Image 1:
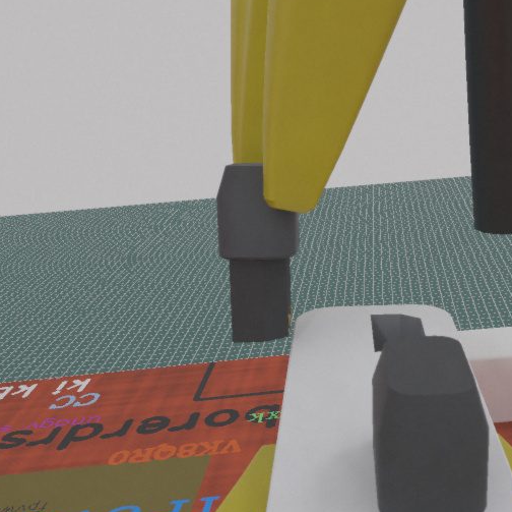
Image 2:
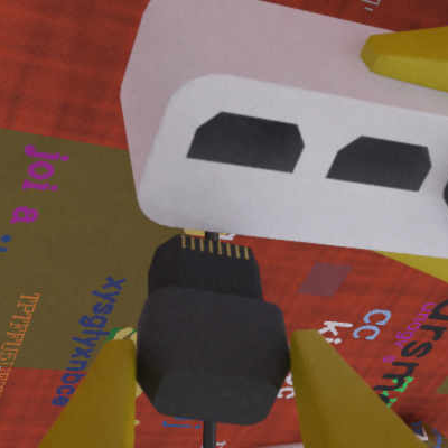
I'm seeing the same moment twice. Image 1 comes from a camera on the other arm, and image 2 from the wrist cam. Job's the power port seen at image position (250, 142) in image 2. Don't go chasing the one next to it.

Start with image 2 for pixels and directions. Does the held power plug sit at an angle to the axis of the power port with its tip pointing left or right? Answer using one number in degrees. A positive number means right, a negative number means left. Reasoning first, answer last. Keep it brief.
Tip at (206, 259)
30 mm back along its center line: (214, 377)
If it were straight, that would be at (236, 380)
The difference has a component of 19.9 px left
At about 5.89 px/mm, that's 19.9 / 5.89 = 3.4 mm
Its tail end leans asin(3.4 / 30) = 7° that way, so its tip points right
Answer: +7
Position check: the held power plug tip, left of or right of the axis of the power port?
left
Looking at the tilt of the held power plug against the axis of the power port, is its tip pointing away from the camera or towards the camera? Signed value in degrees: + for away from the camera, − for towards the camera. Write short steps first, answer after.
Tip at (206, 259)
30 mm back along its center line: (214, 377)
If it were straight, that would be at (236, 380)
The difference has a component of 7.9 px towards the camera
At about 3.66 px/mm, that's 7.9 / 3.66 = 2.2 mm
Its tail end leans asin(2.2 / 30) = 4° that way, so its tip points away from the camera
Answer: +4
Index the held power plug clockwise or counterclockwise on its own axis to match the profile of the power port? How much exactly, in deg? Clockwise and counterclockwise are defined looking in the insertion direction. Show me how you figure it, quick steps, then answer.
Across its tip, its midline runs from (155, 250) to (257, 268)
Matched to the power port, that would run from (155, 249) to (256, 269)
So it's rolled about 1° counterclockwise
Answer: clockwise, 1°
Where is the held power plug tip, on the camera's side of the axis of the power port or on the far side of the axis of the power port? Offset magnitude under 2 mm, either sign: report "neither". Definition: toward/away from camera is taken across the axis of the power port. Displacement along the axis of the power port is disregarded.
far side
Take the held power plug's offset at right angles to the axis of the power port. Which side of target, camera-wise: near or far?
Far.
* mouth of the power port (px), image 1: (398, 331)
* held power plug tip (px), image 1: (264, 329)
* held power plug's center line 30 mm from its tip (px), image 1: (259, 186)
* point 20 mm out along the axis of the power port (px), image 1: (398, 241)
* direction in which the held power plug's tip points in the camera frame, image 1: [0.00, 0.99, 0.16]
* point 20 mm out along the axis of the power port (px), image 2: (275, 212)
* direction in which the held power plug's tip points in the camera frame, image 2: [-0.13, -0.54, 0.83]
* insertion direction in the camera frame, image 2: [-0.25, -0.57, 0.78]
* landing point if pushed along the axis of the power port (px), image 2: (205, 254)
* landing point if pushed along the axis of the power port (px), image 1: (264, 336)
